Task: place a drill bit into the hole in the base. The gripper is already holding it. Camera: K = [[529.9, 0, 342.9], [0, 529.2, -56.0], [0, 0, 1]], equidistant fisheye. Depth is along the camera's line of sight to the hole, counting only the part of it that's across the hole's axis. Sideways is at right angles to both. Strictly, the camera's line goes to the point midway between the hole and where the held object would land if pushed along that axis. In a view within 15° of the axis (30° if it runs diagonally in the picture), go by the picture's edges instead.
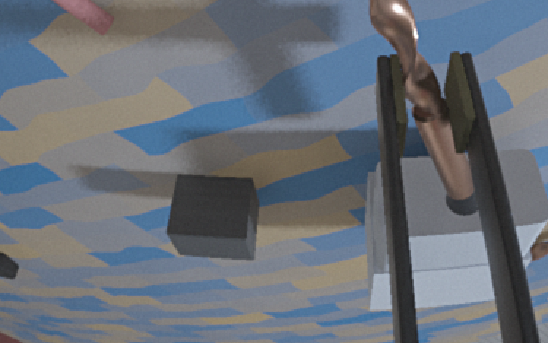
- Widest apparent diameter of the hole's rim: 37 px
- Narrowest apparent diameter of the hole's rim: 31 px
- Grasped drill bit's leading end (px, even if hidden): [461, 188]
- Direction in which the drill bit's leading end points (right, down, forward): [0.36, 0.82, 0.45]
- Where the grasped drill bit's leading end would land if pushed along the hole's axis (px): [457, 200]
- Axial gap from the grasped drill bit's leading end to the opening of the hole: 7.9 mm
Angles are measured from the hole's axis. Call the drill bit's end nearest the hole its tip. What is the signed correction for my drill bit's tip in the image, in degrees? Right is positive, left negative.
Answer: -21°
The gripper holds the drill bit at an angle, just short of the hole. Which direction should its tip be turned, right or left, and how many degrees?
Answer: Left, 21 degrees
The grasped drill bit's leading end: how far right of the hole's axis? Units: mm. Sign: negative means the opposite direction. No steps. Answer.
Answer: -1.9
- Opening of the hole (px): [463, 199]
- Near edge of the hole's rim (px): [458, 214]
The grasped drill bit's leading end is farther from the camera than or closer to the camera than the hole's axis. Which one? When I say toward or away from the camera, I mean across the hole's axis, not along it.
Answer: Closer
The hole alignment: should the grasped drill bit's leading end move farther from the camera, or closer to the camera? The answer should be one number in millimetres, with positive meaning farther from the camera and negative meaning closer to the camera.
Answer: 0.9
